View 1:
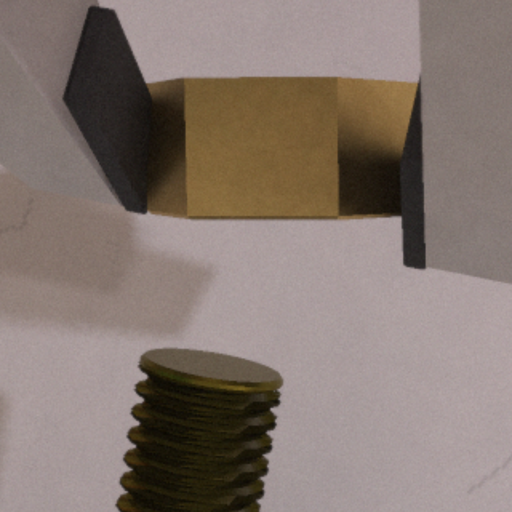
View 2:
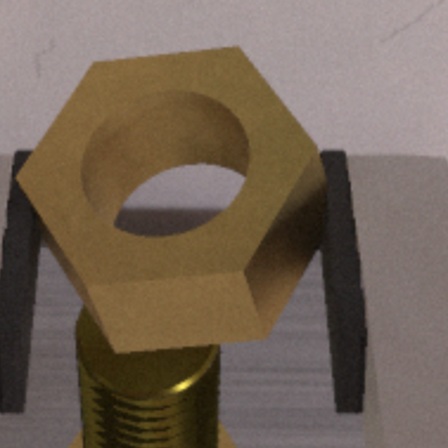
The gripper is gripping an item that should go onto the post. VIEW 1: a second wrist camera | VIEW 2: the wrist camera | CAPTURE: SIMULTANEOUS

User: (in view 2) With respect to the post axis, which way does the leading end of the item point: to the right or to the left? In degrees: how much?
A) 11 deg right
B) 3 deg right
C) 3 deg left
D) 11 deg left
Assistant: A
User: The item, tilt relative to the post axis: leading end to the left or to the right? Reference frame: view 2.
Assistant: Right
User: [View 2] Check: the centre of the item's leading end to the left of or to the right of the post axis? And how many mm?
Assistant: 3.4 mm right
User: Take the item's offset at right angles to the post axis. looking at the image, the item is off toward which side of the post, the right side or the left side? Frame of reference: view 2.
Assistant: the right side
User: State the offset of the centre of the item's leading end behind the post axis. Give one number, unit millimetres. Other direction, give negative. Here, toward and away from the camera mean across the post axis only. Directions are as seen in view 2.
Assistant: 1.2
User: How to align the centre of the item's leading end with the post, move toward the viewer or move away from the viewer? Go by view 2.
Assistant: Toward
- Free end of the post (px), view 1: x=213, y=364
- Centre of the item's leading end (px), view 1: x=285, y=214
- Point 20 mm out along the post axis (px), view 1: x=255, y=114
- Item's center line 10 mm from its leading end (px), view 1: x=283, y=86
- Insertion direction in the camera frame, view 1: [-0.19, 0.97, 0.17]
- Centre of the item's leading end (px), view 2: x=191, y=234
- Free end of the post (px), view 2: x=147, y=329
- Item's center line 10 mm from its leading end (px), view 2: x=165, y=163
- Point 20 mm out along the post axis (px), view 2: x=144, y=198
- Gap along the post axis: 12.7 mm
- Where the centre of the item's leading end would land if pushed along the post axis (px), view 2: x=190, y=315
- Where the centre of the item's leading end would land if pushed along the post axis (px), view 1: x=257, y=370
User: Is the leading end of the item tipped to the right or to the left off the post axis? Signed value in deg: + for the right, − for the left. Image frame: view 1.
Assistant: 11
